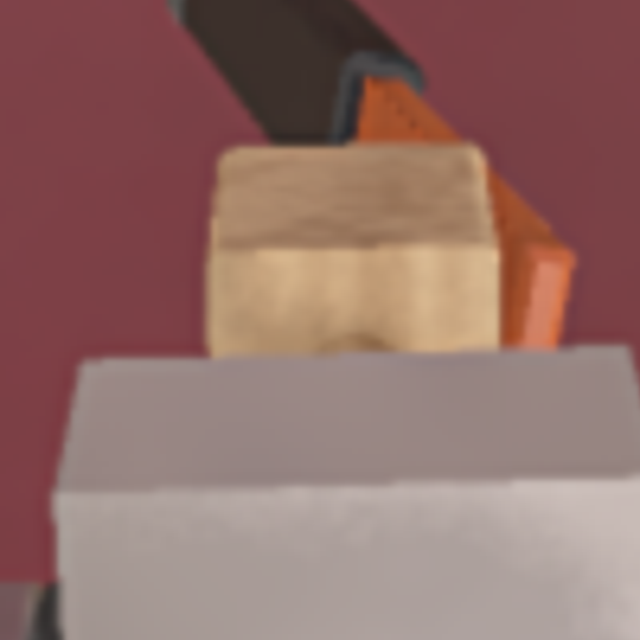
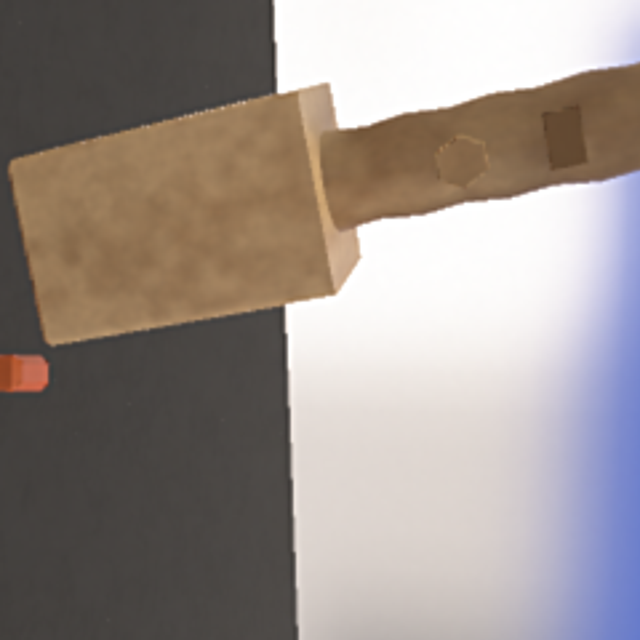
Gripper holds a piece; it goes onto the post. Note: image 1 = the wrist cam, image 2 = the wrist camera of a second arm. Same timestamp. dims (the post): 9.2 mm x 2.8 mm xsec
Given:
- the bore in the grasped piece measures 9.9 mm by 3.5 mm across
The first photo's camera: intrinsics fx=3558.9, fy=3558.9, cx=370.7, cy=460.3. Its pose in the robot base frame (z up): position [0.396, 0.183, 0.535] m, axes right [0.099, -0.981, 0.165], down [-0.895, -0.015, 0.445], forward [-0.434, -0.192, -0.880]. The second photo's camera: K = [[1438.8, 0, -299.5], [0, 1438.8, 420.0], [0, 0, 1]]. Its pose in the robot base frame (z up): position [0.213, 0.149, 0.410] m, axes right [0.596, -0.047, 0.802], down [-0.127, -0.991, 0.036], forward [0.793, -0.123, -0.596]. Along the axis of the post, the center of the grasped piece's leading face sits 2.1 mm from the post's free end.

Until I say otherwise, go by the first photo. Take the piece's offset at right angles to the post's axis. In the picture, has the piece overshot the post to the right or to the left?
It has overshot to the left.
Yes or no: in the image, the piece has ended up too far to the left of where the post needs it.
Yes
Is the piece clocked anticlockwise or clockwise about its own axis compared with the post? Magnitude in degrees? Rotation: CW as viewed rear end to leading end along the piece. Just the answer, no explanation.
anticlockwise, 11.5°
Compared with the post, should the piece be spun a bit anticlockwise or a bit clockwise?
clockwise
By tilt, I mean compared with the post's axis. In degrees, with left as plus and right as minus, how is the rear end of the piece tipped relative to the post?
+9.6°
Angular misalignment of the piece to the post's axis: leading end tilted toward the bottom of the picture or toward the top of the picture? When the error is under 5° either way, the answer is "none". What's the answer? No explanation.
none
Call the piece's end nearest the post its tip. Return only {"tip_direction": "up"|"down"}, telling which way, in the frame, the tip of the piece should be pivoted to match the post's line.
{"tip_direction": "down"}
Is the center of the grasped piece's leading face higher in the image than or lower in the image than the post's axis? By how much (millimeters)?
higher, 1.3 mm
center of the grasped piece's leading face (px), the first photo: [354, 328]
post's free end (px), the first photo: [537, 332]
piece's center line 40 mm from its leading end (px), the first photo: [362, 609]
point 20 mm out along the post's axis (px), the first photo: [628, 438]
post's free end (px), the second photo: [35, 373]
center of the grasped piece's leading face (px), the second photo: [61, 238]
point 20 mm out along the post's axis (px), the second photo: [309, 373]
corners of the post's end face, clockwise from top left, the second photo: [22, 359], [49, 360], [48, 385], [22, 386]
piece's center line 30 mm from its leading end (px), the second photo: [496, 146]
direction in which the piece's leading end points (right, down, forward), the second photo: [-0.85, 0.14, 0.52]
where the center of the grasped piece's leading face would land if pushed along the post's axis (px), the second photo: [35, 239]
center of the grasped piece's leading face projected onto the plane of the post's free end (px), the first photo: [347, 318]
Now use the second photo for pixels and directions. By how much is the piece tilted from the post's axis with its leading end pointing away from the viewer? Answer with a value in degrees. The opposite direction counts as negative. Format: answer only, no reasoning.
3.4
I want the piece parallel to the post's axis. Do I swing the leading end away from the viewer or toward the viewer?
toward
